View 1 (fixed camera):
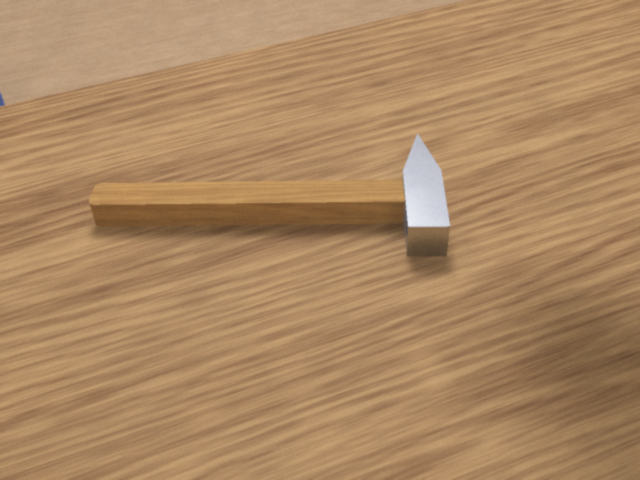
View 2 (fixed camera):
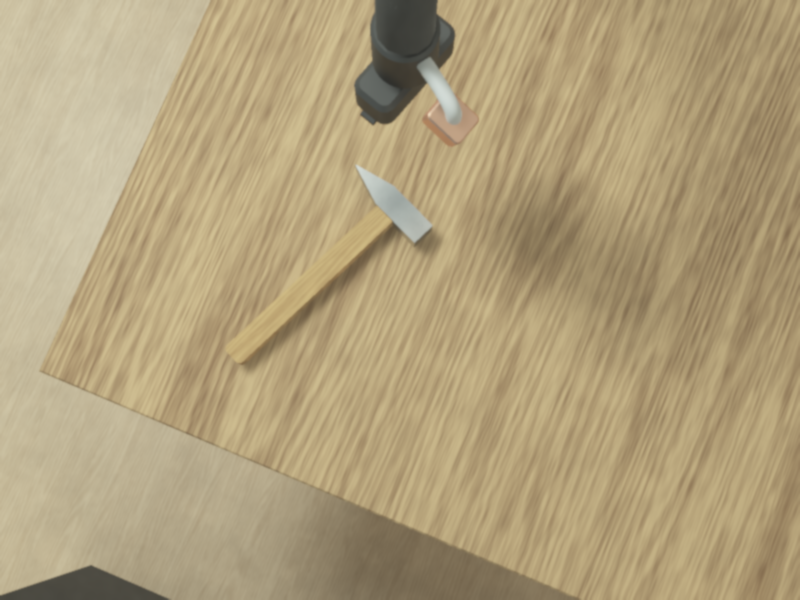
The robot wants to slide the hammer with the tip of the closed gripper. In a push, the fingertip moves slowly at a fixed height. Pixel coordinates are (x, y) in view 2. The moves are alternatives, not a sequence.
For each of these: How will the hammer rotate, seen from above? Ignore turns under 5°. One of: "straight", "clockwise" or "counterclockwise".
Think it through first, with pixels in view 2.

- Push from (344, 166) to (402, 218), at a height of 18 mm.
Center of mass: (385, 218)
Looking along the push, its line passes 12 mm left of the center of mass.
Pushing on the left turns it clockwise.
Answer: clockwise

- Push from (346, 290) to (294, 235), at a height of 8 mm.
Center of mass: (385, 218)
Looking along the push, its line passes 86 mm left of the center of mass.
Pushing on the left turns it clockwise.
Answer: clockwise

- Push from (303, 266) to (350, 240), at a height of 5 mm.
Center of mass: (385, 218)
Looking along the push, its line passes 2 mm right of the center of mass.
The fingertip meets that side 75° from head-on, so it slides along it, and the force ends up right of the center of mass.
That turns it counterclockwise.
Answer: counterclockwise
